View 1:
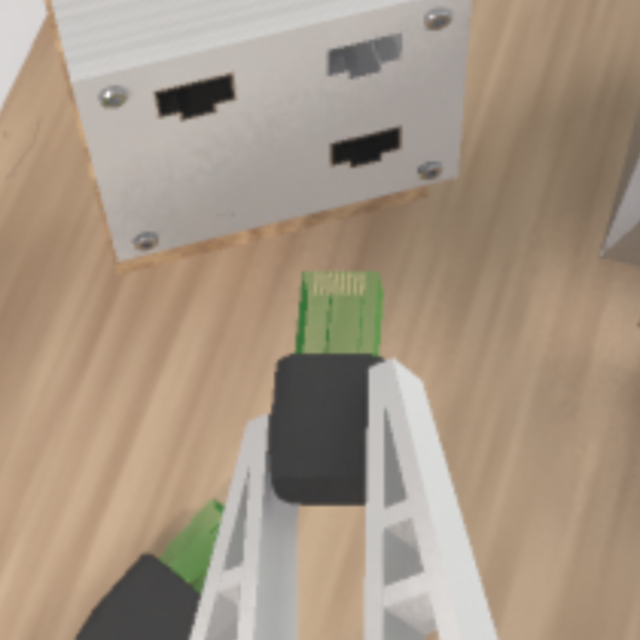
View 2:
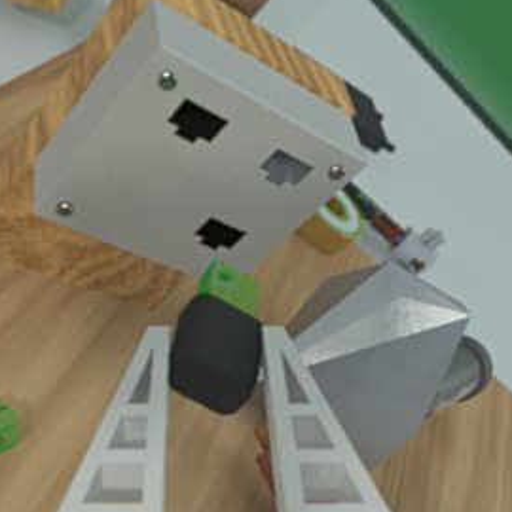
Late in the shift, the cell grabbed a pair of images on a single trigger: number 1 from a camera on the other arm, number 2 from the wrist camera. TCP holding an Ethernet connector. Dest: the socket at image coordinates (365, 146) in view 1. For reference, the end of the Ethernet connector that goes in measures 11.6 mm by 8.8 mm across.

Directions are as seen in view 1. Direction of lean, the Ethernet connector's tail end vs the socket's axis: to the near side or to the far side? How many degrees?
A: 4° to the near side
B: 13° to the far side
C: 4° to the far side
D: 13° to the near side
A

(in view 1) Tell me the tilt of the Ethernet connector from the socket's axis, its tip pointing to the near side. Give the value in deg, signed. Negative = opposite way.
-4

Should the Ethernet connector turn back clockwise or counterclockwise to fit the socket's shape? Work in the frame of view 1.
clockwise

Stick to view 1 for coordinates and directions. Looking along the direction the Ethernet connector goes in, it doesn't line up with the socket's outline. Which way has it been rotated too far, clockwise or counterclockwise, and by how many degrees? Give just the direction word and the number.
counterclockwise 7

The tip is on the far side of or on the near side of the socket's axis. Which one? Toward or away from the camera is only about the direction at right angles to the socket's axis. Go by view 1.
Near side

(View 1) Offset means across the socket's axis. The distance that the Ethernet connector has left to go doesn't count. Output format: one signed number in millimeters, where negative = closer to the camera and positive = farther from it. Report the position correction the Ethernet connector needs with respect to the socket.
14.2

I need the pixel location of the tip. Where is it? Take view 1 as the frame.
(343, 281)

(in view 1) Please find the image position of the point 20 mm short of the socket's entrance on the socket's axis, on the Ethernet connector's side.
(399, 246)

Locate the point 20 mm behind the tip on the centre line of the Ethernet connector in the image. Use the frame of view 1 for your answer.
(333, 400)

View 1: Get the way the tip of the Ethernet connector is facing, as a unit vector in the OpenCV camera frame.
[0.09, -0.84, 0.53]

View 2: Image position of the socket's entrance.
(220, 233)

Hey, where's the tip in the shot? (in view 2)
(230, 279)

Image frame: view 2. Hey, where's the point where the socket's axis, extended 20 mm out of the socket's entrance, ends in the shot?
(231, 292)

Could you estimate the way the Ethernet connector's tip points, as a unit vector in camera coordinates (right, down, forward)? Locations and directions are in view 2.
[0.15, -0.64, 0.75]

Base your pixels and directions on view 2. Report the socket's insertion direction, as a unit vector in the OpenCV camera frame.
[-0.11, -0.79, 0.60]

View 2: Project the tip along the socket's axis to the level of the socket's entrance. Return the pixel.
(212, 185)

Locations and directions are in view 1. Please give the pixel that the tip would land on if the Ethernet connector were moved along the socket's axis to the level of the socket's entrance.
(292, 122)

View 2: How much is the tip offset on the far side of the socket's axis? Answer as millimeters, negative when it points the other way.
-17.4
